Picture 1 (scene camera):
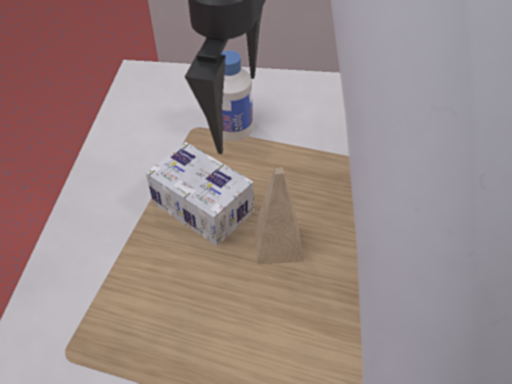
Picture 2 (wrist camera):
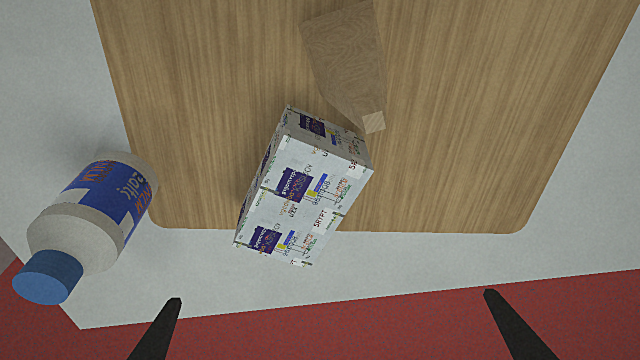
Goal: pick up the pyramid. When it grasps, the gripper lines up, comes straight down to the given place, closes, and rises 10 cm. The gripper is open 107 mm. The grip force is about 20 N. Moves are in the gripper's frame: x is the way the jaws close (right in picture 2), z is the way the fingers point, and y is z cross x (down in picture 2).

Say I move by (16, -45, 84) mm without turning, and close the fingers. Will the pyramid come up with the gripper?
Yes

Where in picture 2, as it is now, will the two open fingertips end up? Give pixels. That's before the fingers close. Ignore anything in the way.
(245, 89) and (465, 89)

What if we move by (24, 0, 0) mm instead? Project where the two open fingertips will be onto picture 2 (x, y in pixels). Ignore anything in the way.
(249, 298) and (548, 289)

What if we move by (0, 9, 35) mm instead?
(208, 246) and (445, 241)

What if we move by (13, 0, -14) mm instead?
(209, 336) and (541, 326)

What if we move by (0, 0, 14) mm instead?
(191, 269) and (468, 262)
